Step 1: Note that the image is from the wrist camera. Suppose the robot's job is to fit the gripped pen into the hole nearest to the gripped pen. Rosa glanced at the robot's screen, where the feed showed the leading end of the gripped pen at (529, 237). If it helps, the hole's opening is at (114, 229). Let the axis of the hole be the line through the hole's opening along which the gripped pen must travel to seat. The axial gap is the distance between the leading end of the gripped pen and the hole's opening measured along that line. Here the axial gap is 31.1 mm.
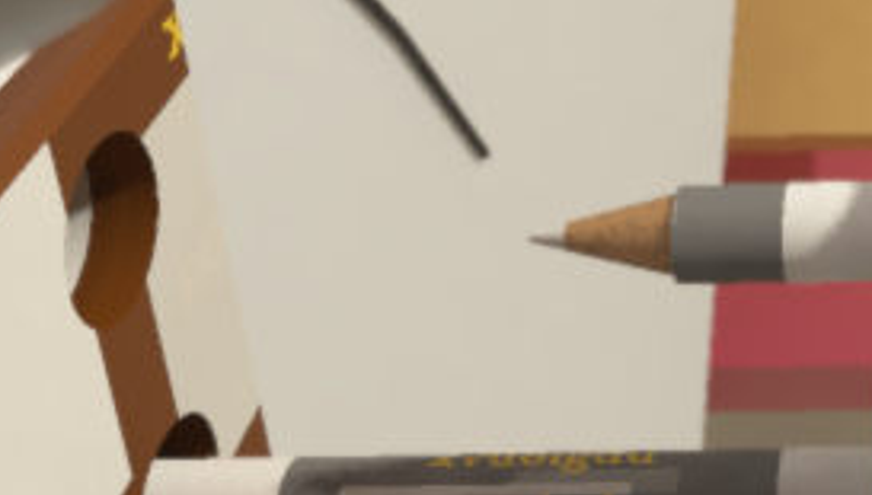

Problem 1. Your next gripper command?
It's lined up and straight, so guide it straight in.
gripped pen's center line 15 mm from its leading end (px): (729, 233)
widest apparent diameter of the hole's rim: 202 px
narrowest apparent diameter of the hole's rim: 91 px
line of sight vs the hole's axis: 65 degrees
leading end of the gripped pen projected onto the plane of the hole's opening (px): (112, 244)
